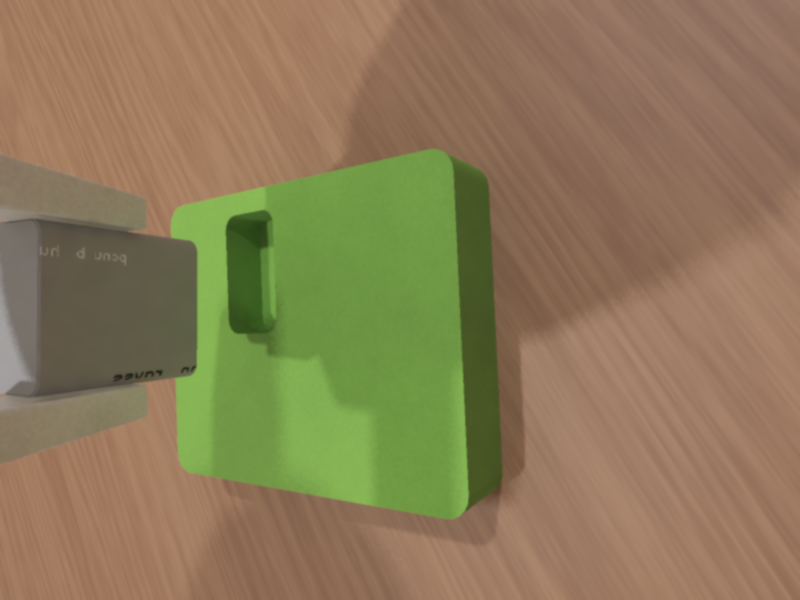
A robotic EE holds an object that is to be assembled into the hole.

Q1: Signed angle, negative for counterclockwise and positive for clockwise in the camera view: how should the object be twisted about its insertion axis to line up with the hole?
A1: -2°
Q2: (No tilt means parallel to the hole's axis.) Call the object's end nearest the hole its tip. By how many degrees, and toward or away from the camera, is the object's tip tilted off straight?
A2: 5 degrees, away from the camera.
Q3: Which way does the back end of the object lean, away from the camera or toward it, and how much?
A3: Toward the camera, 5 degrees.
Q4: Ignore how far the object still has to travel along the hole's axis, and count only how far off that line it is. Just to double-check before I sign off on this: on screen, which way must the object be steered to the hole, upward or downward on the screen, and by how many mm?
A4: Upward, 8.4 mm
